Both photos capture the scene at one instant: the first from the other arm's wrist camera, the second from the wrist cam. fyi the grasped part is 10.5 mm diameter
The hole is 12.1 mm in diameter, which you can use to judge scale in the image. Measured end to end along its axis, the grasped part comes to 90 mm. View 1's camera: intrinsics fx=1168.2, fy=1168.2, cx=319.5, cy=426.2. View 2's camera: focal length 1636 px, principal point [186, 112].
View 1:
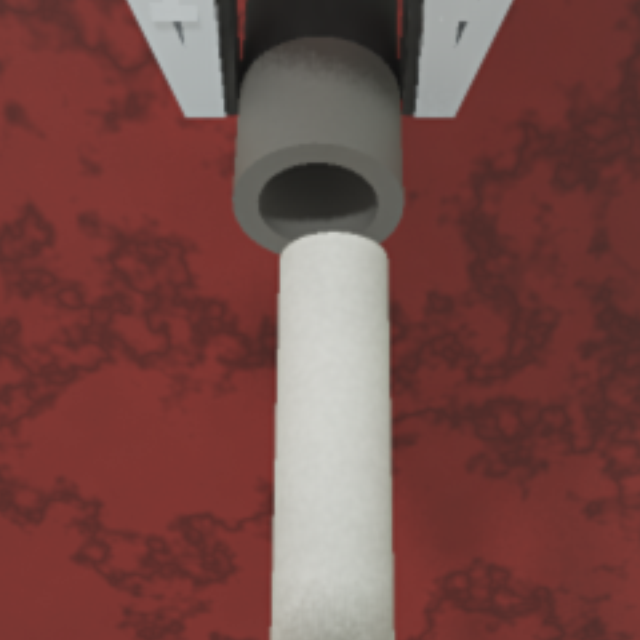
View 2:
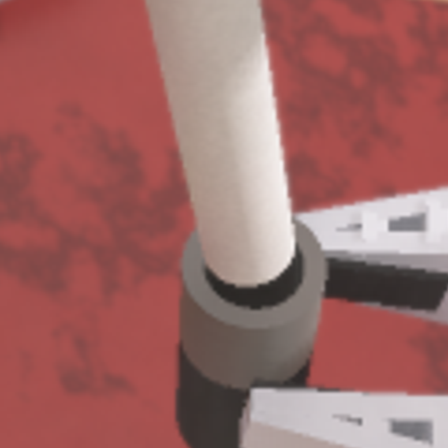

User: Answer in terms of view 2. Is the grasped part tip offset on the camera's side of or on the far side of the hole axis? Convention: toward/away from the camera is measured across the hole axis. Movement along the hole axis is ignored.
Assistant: Camera's side

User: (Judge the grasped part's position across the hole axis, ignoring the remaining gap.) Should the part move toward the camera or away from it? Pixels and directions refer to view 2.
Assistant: away

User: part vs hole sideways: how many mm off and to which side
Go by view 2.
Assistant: 1 mm, left

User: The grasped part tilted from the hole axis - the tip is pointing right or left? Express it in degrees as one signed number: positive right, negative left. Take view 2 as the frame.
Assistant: 9.0
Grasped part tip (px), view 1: [333, 261]
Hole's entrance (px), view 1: [318, 205]
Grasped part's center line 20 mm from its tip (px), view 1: [333, 451]
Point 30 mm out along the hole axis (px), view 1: [313, 465]
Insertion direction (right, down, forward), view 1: [0.01, -0.85, 0.53]
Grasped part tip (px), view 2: [248, 246]
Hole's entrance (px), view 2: [254, 264]
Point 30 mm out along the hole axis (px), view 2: [270, 110]
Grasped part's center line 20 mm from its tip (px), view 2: [229, 142]
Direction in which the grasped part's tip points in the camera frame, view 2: [0.13, 0.61, 0.78]
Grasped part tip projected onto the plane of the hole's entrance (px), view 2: [245, 276]
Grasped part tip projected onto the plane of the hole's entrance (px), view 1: [334, 212]
